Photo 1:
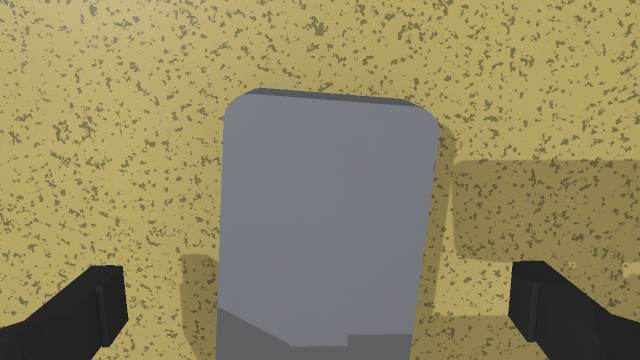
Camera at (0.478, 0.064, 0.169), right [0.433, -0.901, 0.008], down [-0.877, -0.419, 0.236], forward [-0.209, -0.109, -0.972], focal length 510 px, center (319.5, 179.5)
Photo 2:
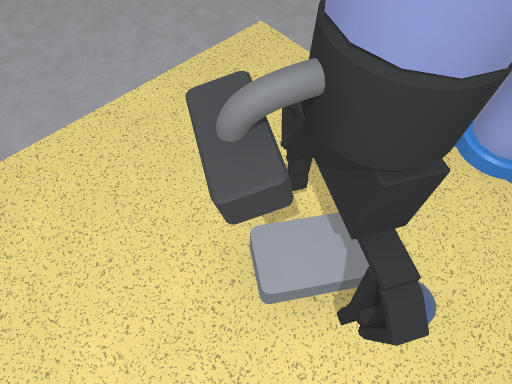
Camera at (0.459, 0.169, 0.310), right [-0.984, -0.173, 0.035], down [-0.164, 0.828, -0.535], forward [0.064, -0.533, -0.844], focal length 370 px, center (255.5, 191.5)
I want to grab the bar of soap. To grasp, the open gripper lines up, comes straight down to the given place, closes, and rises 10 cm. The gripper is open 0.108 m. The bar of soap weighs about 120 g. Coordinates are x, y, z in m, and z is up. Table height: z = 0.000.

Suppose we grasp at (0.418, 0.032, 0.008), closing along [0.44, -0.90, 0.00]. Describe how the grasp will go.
It's held firmly, and lifts cleanly.
